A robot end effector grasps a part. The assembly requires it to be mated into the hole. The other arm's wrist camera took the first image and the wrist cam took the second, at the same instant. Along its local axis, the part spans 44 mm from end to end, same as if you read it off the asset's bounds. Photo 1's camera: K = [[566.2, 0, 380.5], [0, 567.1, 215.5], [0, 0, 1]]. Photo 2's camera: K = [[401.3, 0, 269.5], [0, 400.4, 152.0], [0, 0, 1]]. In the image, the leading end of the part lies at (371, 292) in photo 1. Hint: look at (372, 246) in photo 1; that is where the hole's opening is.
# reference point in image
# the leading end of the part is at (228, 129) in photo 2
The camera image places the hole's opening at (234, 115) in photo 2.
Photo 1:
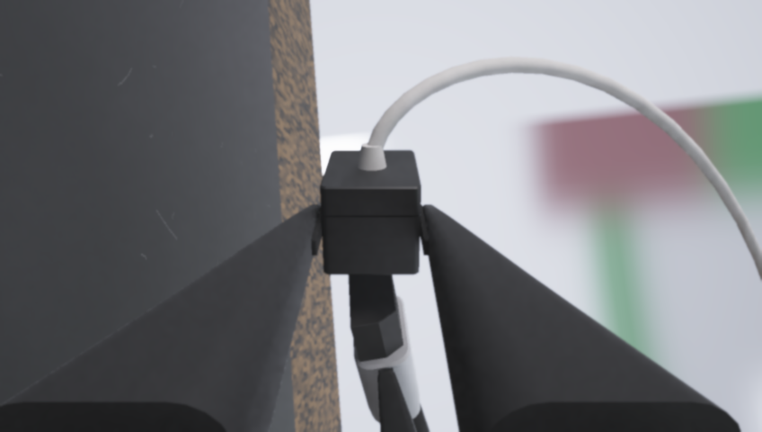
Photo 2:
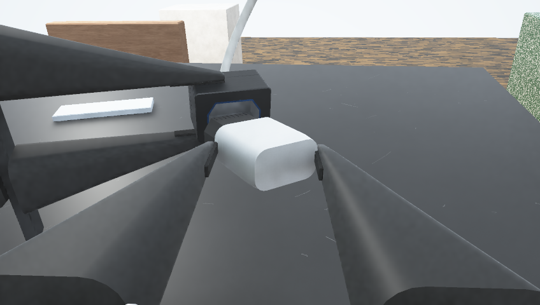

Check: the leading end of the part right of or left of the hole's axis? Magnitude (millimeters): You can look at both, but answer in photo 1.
Left, 0.4 mm

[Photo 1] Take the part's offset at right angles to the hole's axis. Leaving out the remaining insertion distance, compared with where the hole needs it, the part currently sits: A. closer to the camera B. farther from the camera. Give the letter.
A

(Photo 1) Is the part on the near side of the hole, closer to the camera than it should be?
Yes

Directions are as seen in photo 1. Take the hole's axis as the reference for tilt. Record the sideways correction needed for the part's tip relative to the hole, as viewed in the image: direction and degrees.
Right, 9°

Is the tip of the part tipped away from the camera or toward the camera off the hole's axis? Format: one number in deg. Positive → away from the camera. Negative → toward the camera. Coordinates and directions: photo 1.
-16

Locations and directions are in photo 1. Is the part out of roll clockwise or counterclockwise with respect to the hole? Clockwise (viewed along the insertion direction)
Clockwise
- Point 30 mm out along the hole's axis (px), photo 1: (372, 336)
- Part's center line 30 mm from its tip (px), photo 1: (386, 358)
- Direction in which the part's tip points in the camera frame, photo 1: [-0.16, -0.78, -0.60]
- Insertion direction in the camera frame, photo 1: [0.00, -0.93, -0.37]
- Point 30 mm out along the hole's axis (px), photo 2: (251, 148)
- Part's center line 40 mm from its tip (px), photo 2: (280, 160)
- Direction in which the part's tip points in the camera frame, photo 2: [-0.55, -0.33, 0.77]
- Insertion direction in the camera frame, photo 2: [-0.30, -0.52, 0.80]
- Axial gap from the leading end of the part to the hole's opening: 11.9 mm
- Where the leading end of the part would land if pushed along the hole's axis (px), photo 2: (222, 117)
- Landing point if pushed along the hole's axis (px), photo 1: (370, 254)
